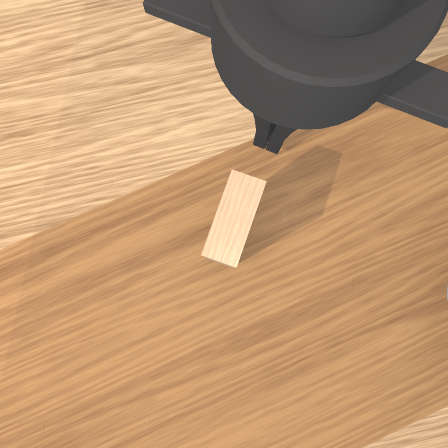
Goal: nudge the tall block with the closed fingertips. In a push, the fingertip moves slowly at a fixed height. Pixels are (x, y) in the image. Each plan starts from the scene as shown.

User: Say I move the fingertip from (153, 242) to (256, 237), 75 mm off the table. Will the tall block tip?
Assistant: Yes

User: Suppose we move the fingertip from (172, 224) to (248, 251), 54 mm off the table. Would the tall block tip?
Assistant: Yes

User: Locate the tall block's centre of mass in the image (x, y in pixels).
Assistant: (231, 228)
